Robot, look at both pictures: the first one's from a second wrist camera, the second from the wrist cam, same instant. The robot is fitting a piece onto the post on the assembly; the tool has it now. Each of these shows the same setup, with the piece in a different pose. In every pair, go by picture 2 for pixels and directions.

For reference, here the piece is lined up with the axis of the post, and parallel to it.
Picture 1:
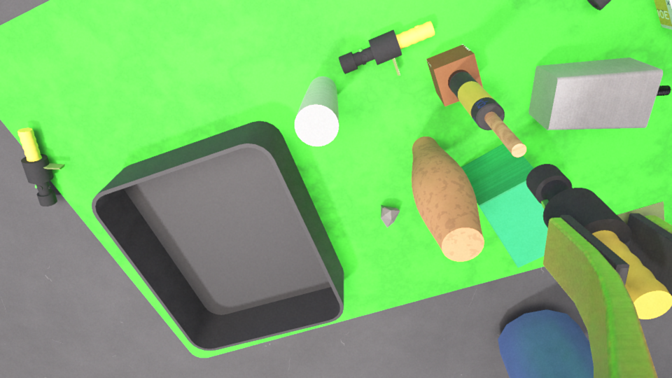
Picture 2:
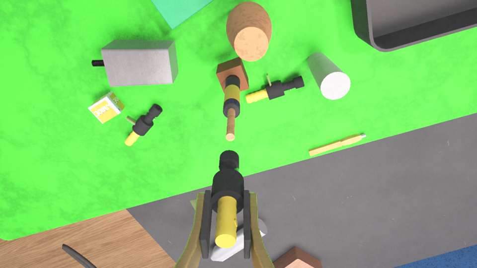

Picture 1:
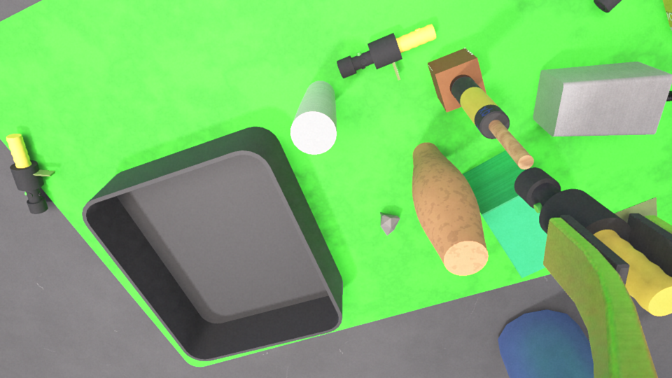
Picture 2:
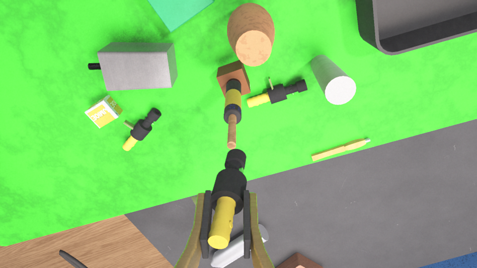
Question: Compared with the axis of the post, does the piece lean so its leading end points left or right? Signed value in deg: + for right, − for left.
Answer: 7
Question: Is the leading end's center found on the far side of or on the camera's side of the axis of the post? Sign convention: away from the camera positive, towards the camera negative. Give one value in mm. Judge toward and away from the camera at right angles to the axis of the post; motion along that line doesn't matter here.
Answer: -1
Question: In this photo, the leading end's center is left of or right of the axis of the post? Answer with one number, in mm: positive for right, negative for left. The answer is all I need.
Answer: 3
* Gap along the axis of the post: 12 mm

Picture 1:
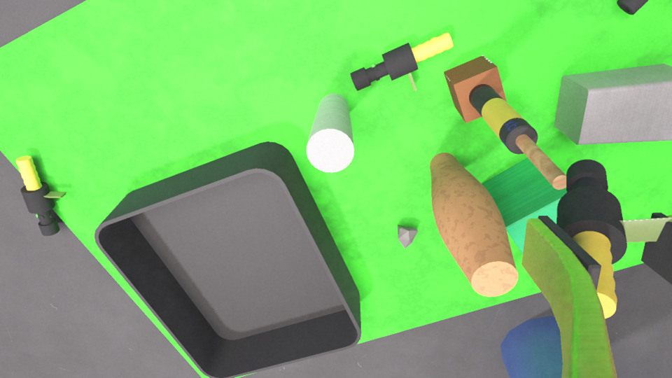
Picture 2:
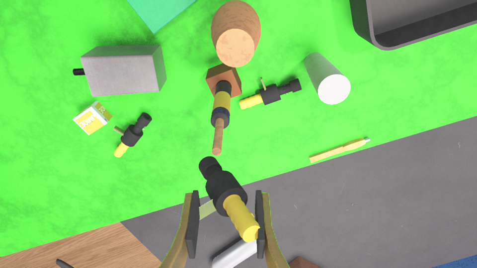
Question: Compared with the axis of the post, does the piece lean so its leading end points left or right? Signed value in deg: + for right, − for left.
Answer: -22
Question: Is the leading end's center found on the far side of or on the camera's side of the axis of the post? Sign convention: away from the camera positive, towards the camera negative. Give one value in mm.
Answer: 6
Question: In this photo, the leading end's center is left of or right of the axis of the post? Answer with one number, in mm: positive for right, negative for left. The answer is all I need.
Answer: -4
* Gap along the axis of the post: 4 mm

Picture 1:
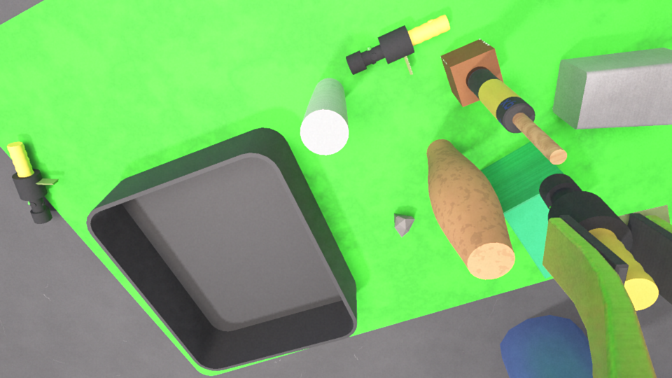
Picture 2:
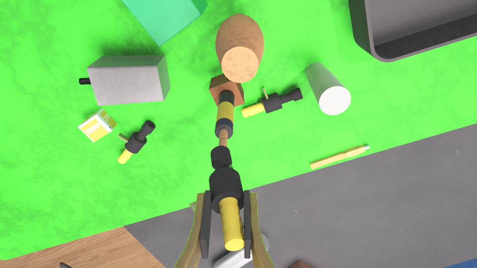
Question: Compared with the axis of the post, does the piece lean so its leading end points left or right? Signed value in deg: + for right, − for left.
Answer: -9
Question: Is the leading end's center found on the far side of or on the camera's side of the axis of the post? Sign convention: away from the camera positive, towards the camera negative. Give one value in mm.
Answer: -10
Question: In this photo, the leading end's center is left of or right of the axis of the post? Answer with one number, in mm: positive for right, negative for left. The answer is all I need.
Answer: -1
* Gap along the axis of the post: 3 mm

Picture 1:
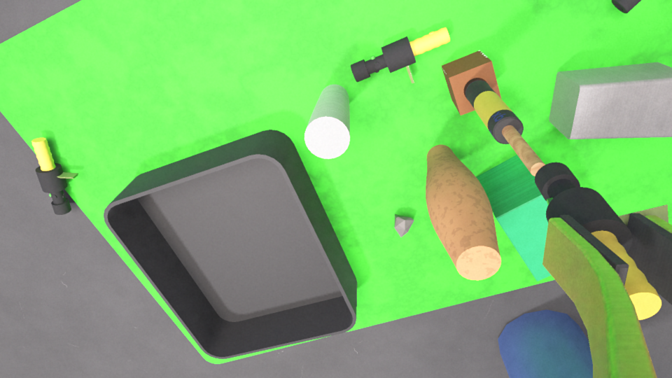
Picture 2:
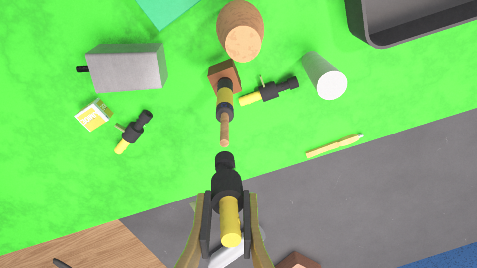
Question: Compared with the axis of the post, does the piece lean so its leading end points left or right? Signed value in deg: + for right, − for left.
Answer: -3
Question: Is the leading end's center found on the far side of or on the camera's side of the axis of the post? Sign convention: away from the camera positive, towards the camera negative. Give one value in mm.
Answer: 3
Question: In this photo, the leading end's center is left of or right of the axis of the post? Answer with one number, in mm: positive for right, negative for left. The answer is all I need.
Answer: 0
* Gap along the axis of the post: 11 mm

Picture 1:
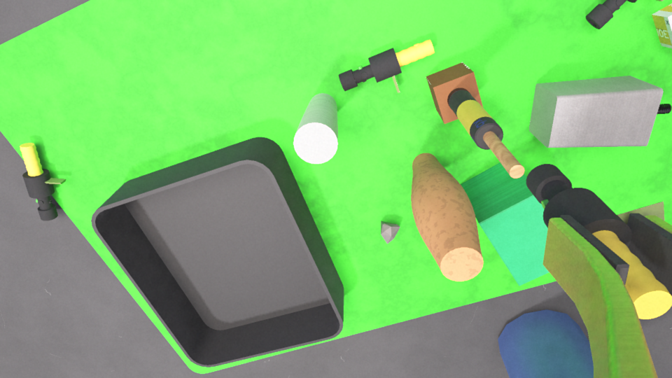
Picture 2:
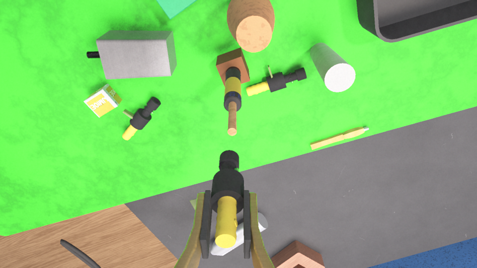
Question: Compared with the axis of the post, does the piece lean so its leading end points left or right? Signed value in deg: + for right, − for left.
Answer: 0
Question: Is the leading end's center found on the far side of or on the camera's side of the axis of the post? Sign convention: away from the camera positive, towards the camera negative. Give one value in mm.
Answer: 6
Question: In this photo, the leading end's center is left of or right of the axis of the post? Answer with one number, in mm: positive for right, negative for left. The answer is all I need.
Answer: -1
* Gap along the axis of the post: 17 mm
